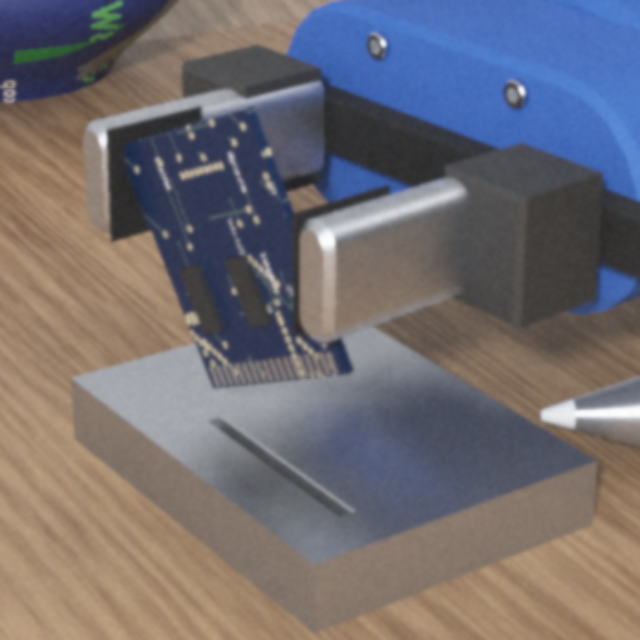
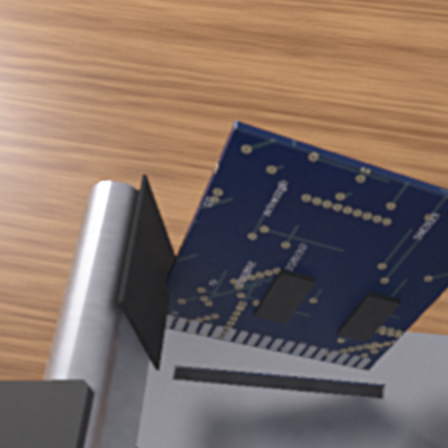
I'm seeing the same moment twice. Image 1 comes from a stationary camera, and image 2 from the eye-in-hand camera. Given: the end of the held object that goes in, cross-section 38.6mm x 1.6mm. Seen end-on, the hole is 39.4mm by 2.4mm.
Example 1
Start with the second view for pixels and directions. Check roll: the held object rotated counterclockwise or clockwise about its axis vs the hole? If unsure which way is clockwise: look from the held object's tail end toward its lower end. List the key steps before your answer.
Across its lower end, its midline runs from (149, 321) to (367, 367)
Matched to the hole, that would run from (151, 311) to (367, 377)
So it's rolled about 6° counterclockwise
Answer: counterclockwise

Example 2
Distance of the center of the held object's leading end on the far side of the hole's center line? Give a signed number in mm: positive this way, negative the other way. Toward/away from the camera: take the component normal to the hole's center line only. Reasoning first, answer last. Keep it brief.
The second view: lower end at (264, 345), hole at (277, 382)
The first view: lower end at (280, 380), hole at (277, 463)
Let g be the gap along the axis, d the offset away from the second view's camera, and s the offset to the right in the second view
s ≈ -1.0 mm
In the second view it looks 6.3 mm out along the axis: 0.39 g + 0.92 d + 0.01 s = 6.3
In the first view it looks 13.2 mm out along the axis: 0.88 g - 0.38 d + 0.3 s = 13.2
Solving: g = 15.5 mm, d = 0.3 mm
Answer: 0.3

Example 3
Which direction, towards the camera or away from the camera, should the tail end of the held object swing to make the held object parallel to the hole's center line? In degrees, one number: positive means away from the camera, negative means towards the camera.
-1
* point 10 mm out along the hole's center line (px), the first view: (276, 409)
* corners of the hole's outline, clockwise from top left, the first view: (207, 419), (219, 415), (352, 511), (340, 515)
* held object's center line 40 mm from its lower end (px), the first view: (190, 146)
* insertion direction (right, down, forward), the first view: [-0.03, 0.91, 0.41]
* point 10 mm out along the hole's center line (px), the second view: (273, 359)
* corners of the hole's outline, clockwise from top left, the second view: (175, 366), (383, 385), (383, 397), (172, 378)
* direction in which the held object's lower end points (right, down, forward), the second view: [-0.42, 0.58, 0.70]
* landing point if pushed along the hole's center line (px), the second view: (271, 382)
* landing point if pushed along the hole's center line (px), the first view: (281, 465)

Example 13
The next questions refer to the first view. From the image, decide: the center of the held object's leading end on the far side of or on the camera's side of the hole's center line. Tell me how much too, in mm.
camera's side, 0.9 mm

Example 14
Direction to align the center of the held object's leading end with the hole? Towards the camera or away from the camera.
away
